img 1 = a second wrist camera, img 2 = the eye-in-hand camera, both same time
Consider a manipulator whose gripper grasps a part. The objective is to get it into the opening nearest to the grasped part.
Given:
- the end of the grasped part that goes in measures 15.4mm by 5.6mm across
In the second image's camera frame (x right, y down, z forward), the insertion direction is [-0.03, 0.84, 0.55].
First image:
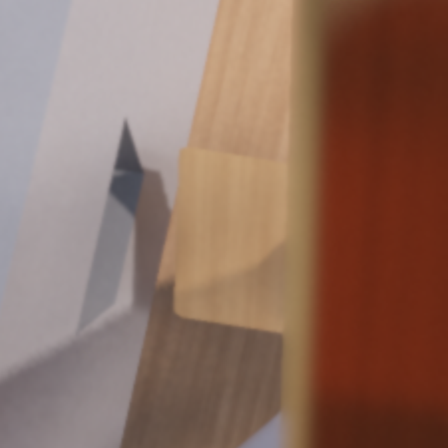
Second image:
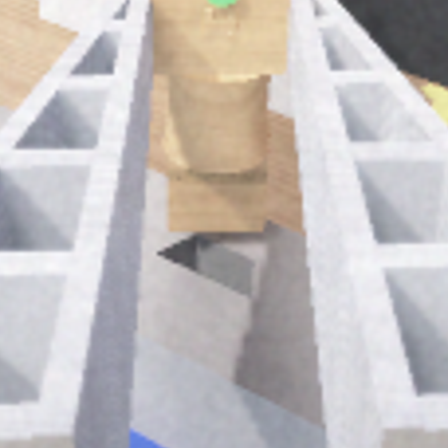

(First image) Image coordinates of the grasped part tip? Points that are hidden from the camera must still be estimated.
[186, 220]
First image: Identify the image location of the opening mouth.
[115, 231]
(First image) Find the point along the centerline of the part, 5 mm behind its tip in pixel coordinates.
[245, 230]
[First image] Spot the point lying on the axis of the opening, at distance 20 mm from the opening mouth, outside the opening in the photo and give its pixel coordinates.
[358, 277]
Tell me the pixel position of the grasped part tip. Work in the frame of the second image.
[215, 220]
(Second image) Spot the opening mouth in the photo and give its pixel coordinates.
[213, 261]
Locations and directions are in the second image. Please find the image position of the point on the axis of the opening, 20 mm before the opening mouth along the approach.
[216, 166]
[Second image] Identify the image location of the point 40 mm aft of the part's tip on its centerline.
[220, 6]
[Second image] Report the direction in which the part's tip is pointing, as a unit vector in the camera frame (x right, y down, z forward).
[-0.02, 0.86, 0.51]
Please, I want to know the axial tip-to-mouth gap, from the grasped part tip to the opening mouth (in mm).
4 mm
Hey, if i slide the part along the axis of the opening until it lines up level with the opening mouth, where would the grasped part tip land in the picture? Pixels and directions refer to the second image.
[215, 237]
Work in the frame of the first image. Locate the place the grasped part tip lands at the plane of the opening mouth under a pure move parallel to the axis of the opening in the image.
[140, 211]
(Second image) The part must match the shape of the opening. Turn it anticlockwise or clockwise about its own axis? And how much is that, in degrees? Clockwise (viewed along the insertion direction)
clockwise, 30.9 degrees
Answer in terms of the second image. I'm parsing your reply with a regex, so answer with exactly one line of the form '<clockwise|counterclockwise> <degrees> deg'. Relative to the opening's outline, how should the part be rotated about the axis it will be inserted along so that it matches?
clockwise 30.9 deg
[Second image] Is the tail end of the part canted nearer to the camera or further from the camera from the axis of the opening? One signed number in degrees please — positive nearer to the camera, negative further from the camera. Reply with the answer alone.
-2.4
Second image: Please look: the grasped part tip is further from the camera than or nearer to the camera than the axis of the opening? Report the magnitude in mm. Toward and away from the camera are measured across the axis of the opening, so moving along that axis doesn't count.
further, 5 mm
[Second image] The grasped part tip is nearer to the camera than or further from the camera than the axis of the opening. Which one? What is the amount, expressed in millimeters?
further, 5 mm
